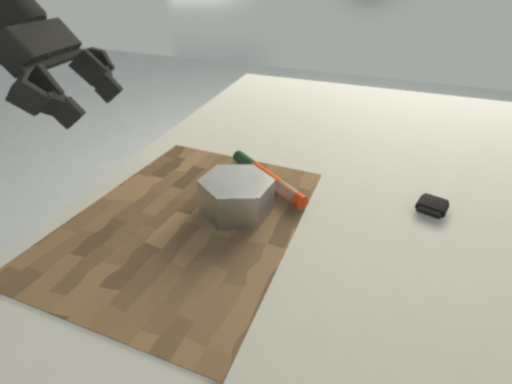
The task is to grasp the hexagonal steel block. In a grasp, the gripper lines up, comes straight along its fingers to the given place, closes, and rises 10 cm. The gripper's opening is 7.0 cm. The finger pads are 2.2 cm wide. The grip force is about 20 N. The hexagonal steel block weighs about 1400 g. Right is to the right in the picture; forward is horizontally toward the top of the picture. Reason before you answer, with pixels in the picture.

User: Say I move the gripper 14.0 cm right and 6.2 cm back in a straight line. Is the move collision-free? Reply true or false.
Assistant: Path of the gripper's tip: (97, 107) to (231, 136)
Height above the table: 10.4 cm to 10.4 cm
Nothing is in the way.
Answer: true
